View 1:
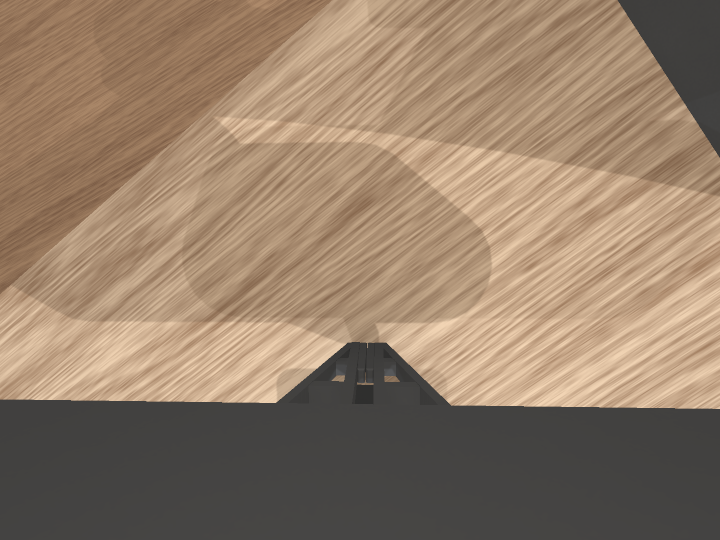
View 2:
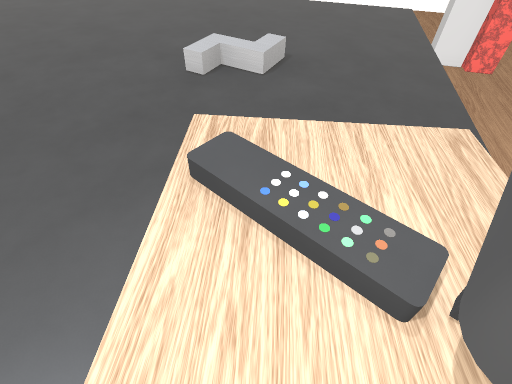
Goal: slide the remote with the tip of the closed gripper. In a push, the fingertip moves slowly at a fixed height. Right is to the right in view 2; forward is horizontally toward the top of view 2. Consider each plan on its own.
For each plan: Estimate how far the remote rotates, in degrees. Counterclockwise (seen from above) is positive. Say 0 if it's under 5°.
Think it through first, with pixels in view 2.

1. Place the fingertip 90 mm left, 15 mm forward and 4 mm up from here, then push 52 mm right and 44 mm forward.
Center of mass: (297, 205)
Path: (292, 279) to (363, 222)
Looking along the push, its line passes 39 mm right of the center of mass.
Pushing on the right turns it counterclockwise.
Answer: 29

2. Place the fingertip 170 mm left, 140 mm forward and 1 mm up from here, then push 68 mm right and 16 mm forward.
Center of mass: (297, 205)
Path: (188, 148) to (265, 139)
Looking along the push, its line passes 87 mm left of the center of mass.
Pushing on the left turns it clockwise.
Answer: -17

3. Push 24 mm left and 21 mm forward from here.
Center of mass: (297, 205)
Path: (456, 309) to (401, 274)
The line of the push goes through the center of mass.
That leaves almost no lever to turn it.
Answer: 0

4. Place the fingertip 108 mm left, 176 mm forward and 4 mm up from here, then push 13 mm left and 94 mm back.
Center of mass: (297, 205)
Path: (259, 124) to (242, 194)
Looking along the push, its line passes 40 mm right of the center of mass.
Pushing on the right turns it counterclockwise.
Answer: 28

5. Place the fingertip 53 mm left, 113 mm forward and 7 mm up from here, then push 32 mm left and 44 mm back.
Center of mass: (297, 205)
Path: (328, 166) to (294, 206)
The line of the push goes through the center of mass.
That leaves almost no lever to turn it.
Answer: 0

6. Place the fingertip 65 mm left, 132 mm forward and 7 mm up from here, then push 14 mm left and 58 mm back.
Center of mass: (297, 205)
Path: (310, 151) to (301, 201)
Looking along the push, its line passes 2 mm left of the center of mass.
That leaves almost no lever to turn it.
Answer: 0
